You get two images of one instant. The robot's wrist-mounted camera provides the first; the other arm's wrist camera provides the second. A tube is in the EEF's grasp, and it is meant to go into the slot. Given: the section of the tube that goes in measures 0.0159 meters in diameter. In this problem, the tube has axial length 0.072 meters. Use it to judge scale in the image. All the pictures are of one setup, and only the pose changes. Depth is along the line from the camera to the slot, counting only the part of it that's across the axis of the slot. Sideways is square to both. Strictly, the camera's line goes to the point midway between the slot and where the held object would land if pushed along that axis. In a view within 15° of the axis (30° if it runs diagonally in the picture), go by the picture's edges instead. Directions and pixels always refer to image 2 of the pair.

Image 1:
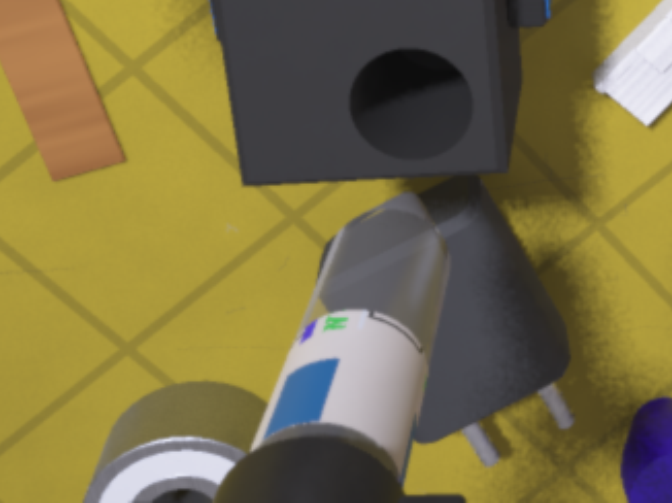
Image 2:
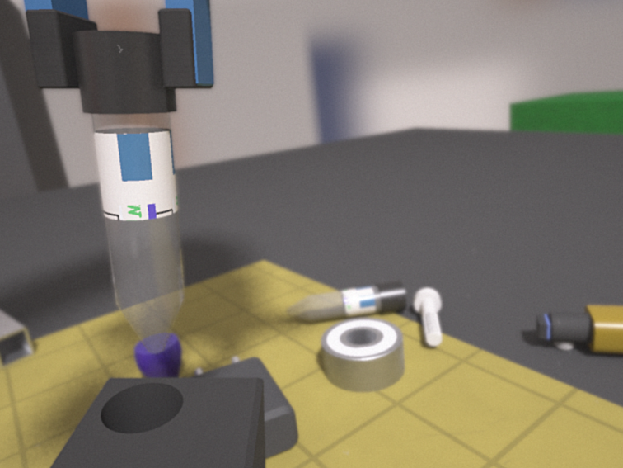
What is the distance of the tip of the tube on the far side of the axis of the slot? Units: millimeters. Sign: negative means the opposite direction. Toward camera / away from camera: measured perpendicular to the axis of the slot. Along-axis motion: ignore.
11.0

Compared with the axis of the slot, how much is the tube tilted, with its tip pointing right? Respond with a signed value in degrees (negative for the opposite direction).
0

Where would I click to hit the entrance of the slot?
(142, 406)

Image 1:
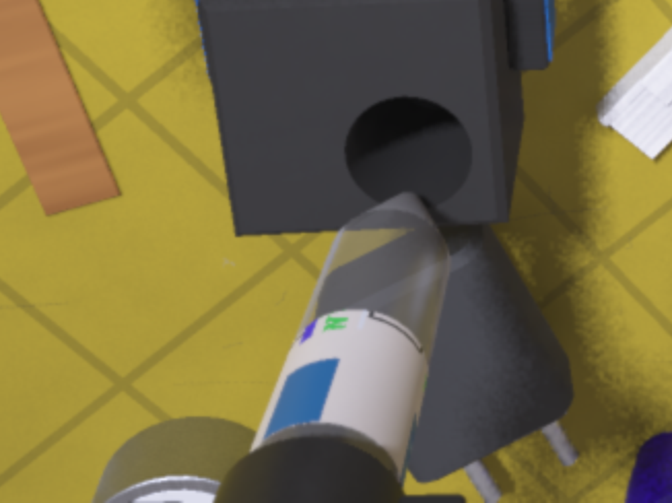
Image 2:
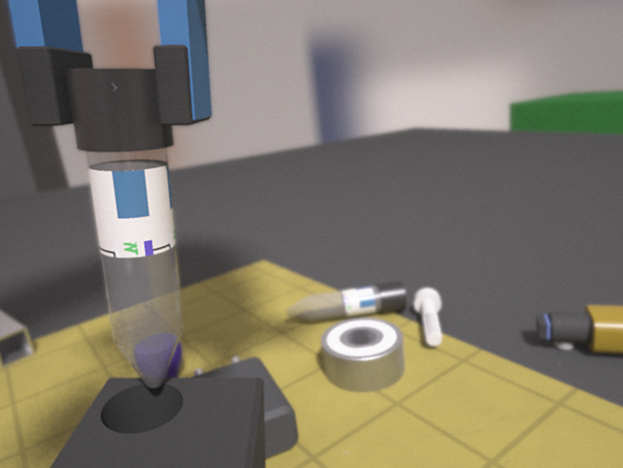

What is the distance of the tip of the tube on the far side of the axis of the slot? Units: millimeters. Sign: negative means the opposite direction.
6.7

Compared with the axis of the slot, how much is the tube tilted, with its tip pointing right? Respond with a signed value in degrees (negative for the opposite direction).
0

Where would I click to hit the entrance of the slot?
(142, 406)
